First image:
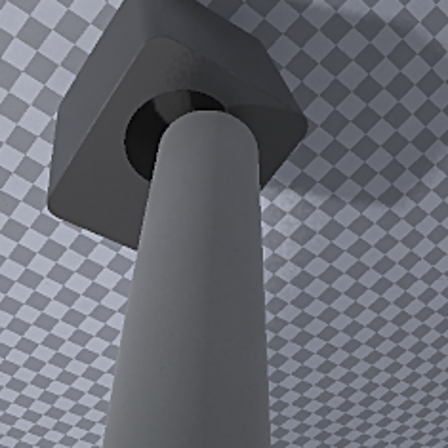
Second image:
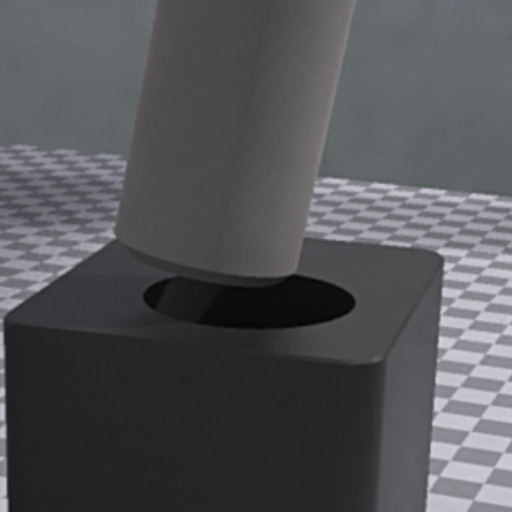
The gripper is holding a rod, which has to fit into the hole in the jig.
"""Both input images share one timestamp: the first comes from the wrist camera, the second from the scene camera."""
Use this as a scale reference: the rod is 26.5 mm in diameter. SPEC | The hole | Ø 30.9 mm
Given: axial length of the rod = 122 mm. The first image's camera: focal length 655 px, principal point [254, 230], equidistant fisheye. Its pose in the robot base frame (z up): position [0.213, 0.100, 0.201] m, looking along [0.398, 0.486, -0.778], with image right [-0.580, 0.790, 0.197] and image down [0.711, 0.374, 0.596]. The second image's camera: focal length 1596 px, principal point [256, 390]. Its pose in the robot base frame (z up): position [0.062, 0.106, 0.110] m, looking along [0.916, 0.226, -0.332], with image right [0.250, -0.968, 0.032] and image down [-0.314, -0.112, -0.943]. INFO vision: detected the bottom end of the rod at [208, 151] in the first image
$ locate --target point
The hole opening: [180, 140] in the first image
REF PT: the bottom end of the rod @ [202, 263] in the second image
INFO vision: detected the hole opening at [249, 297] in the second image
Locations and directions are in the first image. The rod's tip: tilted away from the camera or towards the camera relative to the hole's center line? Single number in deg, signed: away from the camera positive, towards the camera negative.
3
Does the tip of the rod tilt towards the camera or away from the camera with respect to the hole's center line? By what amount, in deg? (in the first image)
3° away
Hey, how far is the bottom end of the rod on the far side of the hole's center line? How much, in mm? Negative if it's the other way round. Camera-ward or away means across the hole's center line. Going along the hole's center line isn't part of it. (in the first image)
2.1
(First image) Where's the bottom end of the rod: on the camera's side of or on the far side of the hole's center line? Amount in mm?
2.1 mm to the far side
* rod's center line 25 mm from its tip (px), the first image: [204, 203]
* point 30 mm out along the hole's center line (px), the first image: [193, 202]
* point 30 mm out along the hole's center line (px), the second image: [256, 89]
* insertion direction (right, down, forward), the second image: [-0.03, 0.94, 0.33]
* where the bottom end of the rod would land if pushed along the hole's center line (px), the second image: [202, 299]
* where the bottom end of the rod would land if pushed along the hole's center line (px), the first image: [205, 141]
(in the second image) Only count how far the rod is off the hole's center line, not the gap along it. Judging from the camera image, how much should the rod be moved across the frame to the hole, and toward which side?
6.8 mm toward the right
